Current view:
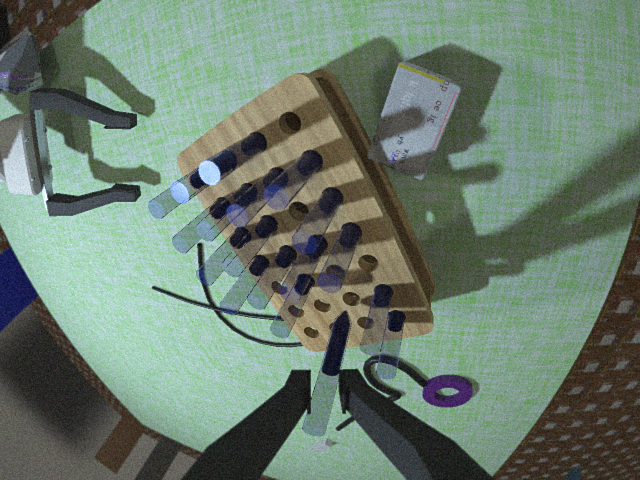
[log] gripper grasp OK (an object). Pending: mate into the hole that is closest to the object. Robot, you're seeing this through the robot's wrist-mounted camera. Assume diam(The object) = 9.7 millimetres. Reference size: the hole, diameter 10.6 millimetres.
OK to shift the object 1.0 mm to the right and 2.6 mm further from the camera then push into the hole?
Not yet. That move goes the wrong way. Swing the object's tail end 3.5° to the left, pivoting on its leading end. Move the object 1.0 mm to the right and 2.6 mm nearer to the camera. Then push it straight in.
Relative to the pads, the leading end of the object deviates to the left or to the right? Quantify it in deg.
14.2° right
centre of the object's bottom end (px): (345,311)
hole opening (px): (351,299)
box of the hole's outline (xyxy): [342, 292, 360, 306]
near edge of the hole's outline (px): (353,292)
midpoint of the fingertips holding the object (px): (324,380)
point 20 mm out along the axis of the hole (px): (342,324)
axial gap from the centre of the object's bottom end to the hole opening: 7.8 mm
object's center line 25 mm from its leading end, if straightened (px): (333,345)
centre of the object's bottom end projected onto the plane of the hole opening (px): (348,301)
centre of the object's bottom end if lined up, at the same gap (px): (348,308)
